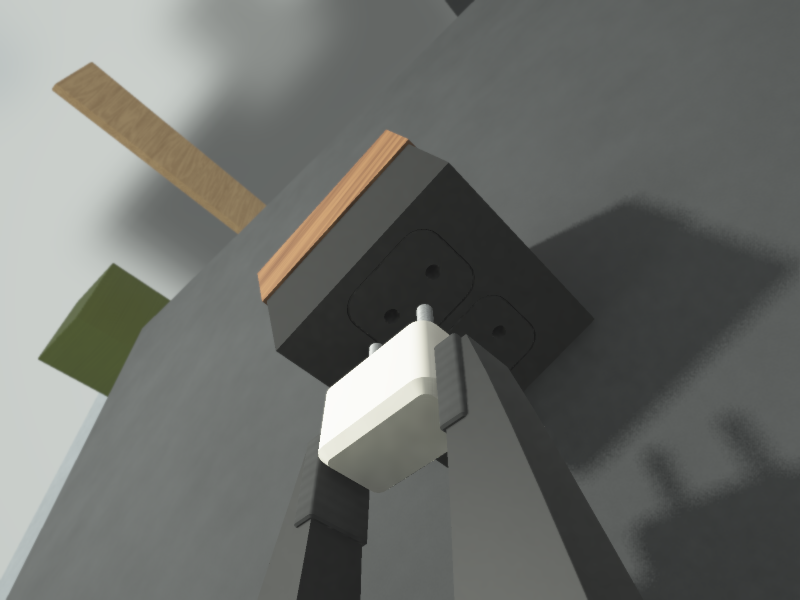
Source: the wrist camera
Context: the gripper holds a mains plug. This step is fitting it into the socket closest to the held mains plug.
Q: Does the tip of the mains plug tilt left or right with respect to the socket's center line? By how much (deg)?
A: 16 degrees right

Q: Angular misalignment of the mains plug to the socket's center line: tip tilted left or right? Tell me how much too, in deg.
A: 16 degrees right

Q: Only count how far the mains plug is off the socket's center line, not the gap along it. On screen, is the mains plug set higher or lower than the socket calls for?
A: lower

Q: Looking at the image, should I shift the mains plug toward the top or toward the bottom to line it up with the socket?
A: Shift it toward the top of the image.

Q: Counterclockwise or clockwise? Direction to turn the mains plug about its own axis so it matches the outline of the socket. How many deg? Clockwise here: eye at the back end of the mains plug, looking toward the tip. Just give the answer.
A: 3 degrees clockwise

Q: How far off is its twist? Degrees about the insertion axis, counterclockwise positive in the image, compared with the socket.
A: +3

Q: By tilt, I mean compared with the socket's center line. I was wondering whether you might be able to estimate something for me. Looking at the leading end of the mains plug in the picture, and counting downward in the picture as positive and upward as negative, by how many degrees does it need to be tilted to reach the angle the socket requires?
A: +13°

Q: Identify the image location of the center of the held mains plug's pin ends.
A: [400, 329]

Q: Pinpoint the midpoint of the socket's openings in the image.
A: [412, 294]

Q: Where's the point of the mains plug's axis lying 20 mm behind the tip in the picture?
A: [400, 379]

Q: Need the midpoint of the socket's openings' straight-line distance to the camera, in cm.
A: 17.6 cm

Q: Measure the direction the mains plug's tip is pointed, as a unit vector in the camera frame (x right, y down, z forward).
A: [0.00, -0.59, 0.81]

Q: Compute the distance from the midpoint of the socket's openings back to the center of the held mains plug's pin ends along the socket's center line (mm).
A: 19

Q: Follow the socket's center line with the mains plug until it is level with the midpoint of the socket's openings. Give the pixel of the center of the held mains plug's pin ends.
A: [382, 302]
